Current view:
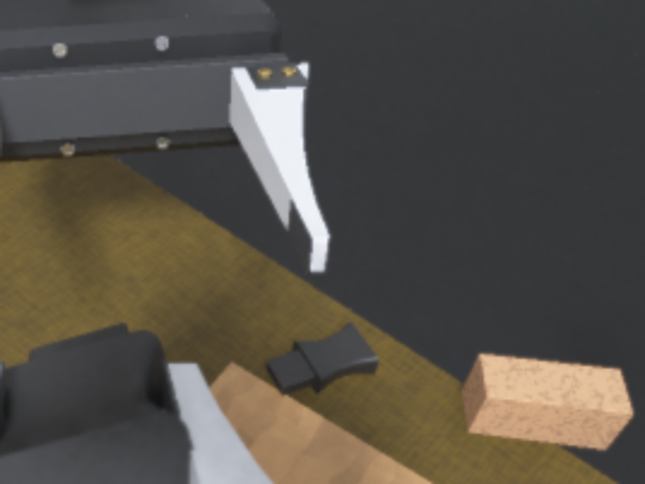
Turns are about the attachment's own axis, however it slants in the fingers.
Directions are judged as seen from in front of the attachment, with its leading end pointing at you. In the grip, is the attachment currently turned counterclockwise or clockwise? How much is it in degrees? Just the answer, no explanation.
16° clockwise
